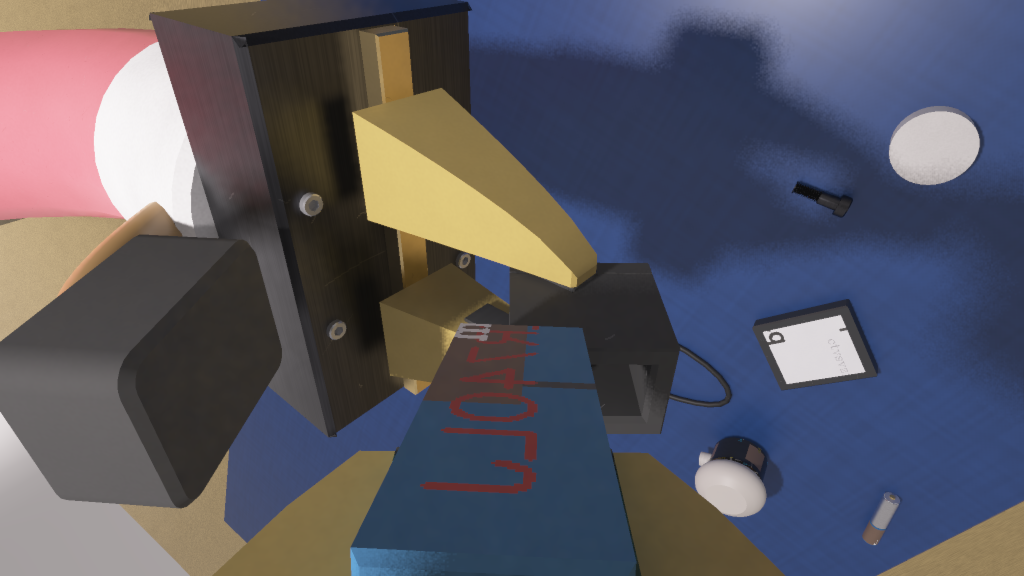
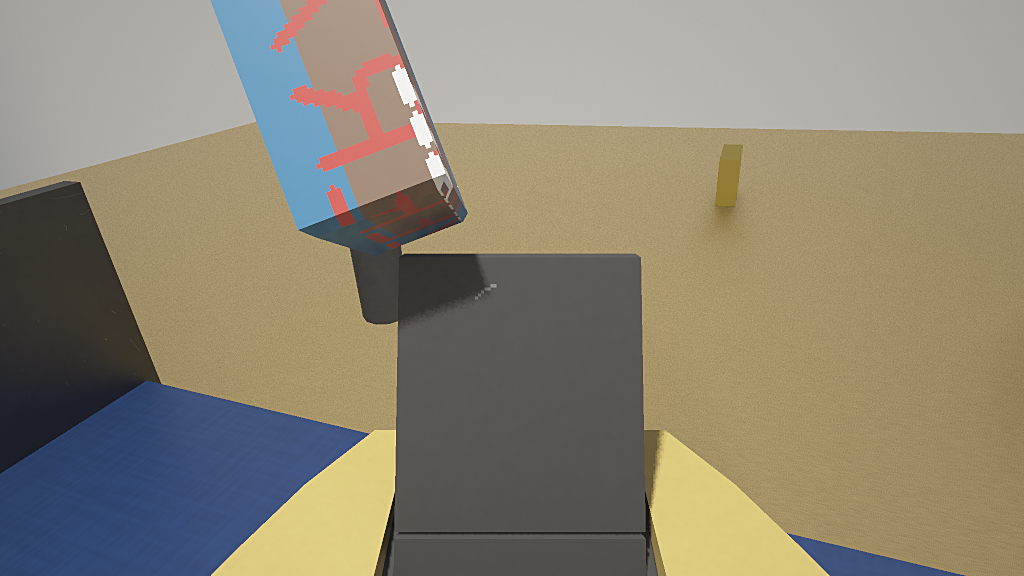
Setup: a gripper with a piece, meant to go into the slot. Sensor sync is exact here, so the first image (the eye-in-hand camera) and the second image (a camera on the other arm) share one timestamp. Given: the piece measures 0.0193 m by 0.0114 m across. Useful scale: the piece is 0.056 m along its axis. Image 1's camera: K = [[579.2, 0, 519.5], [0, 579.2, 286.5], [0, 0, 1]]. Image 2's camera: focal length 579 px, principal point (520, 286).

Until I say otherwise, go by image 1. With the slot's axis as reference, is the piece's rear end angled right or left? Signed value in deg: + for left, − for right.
+1

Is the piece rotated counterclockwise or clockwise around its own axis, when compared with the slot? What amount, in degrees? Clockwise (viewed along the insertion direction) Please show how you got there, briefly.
Across its tip, its midline runs from (466, 355) to (574, 360)
Matched to the slot, that would run from (466, 356) to (574, 360)
So it's rolled about 0°
So: 0°

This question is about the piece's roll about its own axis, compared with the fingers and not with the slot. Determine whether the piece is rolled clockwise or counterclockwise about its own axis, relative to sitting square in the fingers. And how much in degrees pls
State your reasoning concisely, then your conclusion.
Across its tip, its midline runs from (466, 355) to (574, 360)
Square in the fingers, that would run from (466, 356) to (575, 359)
So it's rolled about 1° clockwise
So: 1° clockwise

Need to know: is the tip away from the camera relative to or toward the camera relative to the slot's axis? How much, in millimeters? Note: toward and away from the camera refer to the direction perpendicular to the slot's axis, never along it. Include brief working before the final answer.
Image 1: tip at (520, 358), slot at (589, 394)
Image 2: tip at (402, 228), slot at (520, 270)
Let g be the gap along the axis, d the offset away from image 1's camera, and s the offset to the right in image 1
s ≈ -11.1 mm
In image 1 it looks -7.3 mm out along the axis: 0.71 g + 0.7 d + 0.05 s = -7.3
In image 2 it looks 3.8 mm out along the axis: 0.99 g - 0.01 d - 0.11 s = 3.8
Solving: g = 2.5 mm, d = -12.2 mm
So: 12.2 mm toward

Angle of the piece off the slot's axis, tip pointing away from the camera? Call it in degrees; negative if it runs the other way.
+21
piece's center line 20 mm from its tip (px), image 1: (514, 410)
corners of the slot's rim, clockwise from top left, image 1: (533, 367), (652, 368), (642, 420), (531, 419)
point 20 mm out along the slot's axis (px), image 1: (605, 491)
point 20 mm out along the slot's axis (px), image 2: (520, 94)
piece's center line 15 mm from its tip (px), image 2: (342, 72)
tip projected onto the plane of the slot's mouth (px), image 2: (401, 255)
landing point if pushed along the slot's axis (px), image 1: (520, 348)

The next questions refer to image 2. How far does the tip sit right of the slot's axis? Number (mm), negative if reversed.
-11.6

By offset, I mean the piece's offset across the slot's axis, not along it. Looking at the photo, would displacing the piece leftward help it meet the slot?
No
